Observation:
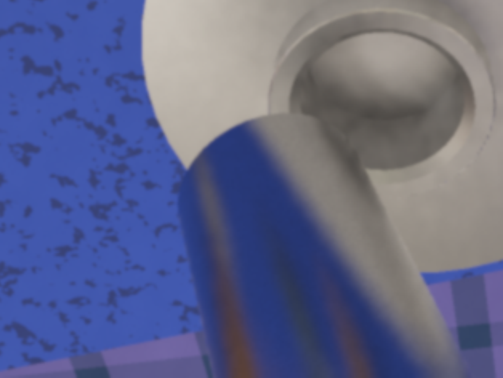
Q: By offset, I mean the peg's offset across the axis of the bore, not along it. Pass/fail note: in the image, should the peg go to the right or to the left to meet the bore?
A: To the right

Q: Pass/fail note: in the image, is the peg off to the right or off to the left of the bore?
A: Off to the left

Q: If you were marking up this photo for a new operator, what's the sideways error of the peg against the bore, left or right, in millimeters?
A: Left, 18.2 mm

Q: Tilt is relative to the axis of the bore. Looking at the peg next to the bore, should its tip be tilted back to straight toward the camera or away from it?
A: Its tip should be tilted back toward the camera.

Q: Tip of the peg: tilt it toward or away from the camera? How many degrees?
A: Toward, 4°

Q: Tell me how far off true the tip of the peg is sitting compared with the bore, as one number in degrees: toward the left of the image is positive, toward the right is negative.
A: 18°

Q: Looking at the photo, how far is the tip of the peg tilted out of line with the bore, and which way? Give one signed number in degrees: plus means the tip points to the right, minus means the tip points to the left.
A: -18°
